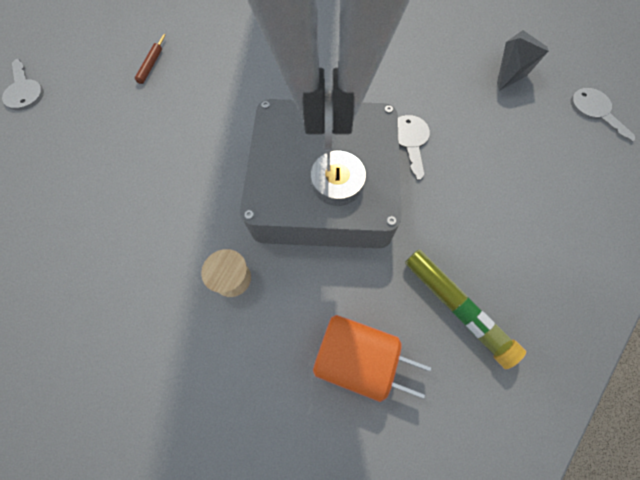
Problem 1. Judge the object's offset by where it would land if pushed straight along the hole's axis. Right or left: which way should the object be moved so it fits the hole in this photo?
right
